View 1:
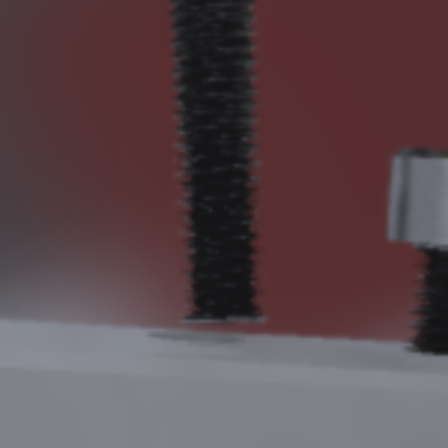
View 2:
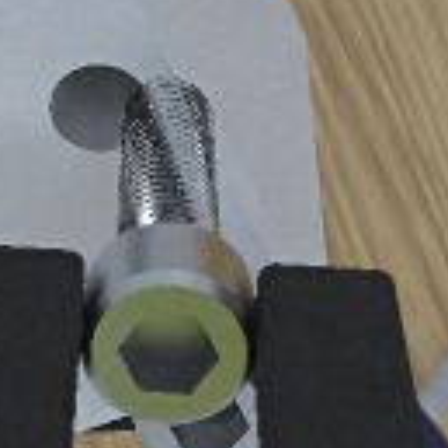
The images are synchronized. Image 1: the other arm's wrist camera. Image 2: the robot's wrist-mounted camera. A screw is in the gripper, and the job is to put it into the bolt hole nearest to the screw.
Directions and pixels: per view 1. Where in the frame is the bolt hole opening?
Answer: [196, 337]
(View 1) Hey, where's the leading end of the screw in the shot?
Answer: [224, 322]
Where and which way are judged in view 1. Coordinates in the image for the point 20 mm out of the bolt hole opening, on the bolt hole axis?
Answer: [210, 104]
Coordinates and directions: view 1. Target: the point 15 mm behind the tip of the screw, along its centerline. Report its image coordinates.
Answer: [217, 153]
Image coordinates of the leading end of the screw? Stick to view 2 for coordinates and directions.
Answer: [168, 118]
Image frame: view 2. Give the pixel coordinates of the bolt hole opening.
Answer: [99, 108]
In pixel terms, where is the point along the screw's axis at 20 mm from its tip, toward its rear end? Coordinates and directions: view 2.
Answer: [168, 227]
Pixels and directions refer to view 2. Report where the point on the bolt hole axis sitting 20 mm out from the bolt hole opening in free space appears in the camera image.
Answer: [91, 240]
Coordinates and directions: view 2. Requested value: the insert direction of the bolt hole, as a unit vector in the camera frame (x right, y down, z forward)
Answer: [0.06, -0.49, 0.87]
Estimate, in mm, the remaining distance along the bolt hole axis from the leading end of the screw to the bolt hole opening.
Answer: 1 mm
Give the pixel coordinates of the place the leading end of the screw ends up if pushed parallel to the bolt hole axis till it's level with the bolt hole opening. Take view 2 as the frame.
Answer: [168, 112]
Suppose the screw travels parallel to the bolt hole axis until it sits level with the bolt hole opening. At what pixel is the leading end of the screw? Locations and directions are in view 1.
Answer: [224, 334]
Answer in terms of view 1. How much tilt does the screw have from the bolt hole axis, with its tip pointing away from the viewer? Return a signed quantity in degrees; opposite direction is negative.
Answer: -2.7
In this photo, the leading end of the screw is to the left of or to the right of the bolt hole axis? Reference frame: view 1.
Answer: right
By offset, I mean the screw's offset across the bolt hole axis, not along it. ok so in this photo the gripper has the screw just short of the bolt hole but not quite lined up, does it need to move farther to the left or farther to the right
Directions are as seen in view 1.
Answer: farther to the left
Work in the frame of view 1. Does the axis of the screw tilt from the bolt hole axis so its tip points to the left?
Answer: no
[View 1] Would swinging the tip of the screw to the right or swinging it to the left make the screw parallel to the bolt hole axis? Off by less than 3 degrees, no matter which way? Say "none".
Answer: left
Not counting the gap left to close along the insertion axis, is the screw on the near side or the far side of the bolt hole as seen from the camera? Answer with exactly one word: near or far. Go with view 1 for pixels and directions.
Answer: far
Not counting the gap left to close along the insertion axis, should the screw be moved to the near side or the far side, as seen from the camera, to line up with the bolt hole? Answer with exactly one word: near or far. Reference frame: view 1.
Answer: near
